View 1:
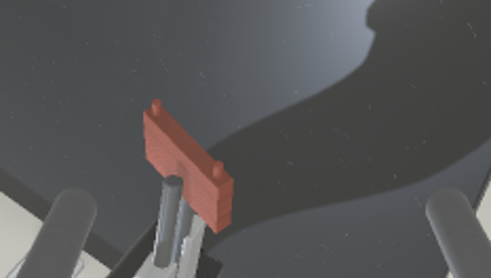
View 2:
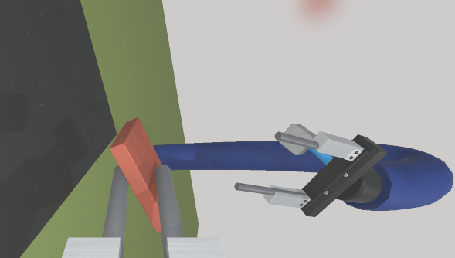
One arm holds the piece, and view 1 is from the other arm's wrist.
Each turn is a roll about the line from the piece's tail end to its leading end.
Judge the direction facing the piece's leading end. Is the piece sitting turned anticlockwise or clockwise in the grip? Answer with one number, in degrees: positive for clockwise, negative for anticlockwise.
27

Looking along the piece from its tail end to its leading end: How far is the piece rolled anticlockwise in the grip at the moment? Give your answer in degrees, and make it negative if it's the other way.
27

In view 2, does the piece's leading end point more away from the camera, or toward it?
Away

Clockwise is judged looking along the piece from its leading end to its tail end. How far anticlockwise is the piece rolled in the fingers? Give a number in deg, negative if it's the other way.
-27

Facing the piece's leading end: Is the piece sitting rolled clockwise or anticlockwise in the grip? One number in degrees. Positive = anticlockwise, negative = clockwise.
-27
